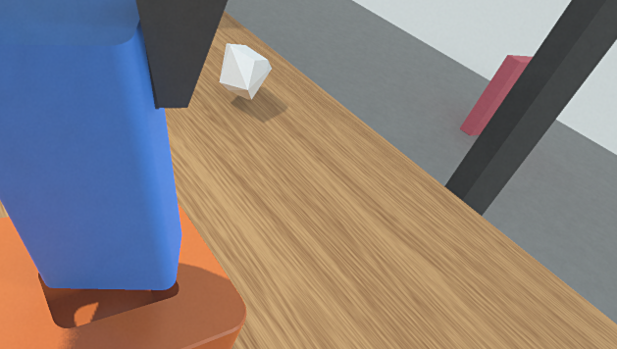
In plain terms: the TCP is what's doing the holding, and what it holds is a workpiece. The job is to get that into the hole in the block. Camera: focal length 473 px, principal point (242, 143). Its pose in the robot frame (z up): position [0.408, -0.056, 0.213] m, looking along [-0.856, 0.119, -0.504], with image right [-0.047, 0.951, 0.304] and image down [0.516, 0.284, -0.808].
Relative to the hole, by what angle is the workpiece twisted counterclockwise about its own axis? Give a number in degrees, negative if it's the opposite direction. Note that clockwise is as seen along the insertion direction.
-33
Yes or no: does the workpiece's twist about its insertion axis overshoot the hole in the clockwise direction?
Yes
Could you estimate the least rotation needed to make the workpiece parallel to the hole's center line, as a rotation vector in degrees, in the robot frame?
[-17, -12, 0]
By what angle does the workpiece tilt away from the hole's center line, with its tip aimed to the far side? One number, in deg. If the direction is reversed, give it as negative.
+11
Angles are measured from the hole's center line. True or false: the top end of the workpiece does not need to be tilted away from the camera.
False
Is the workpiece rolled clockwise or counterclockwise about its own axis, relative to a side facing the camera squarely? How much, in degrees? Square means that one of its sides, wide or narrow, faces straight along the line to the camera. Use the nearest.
Clockwise, 26 degrees
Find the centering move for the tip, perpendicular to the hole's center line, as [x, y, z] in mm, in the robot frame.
[1.0, 0.6, 0.0]
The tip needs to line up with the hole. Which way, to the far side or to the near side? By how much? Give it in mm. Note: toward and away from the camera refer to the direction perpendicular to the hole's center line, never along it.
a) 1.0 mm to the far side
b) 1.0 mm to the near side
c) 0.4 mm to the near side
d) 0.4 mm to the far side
b
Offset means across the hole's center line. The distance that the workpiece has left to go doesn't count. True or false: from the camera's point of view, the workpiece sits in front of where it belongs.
False
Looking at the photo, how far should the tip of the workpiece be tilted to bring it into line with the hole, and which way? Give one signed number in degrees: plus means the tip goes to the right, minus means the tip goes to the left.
-18°
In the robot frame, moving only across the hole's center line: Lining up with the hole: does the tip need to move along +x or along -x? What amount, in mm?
+x, 1.0 mm
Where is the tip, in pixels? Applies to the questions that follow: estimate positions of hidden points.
(115, 255)
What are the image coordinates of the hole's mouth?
(111, 280)
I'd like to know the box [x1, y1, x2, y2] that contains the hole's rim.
[34, 241, 183, 332]
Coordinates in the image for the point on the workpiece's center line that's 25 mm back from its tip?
(97, 196)
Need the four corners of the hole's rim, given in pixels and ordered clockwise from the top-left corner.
(34, 267), (153, 241), (183, 293), (57, 332)
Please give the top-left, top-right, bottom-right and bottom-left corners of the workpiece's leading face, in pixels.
(63, 223), (183, 225), (174, 290), (40, 287)
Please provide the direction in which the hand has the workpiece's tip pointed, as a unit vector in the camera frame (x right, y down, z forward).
[0.00, 0.73, 0.69]
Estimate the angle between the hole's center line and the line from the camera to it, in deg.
40 degrees
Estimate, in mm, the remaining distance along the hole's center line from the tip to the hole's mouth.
9.4 mm
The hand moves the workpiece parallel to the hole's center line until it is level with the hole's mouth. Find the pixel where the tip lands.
(110, 277)
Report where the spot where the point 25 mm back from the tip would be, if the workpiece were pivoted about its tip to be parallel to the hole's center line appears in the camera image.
(132, 186)
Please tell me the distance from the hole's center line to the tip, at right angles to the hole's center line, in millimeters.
1.2 mm
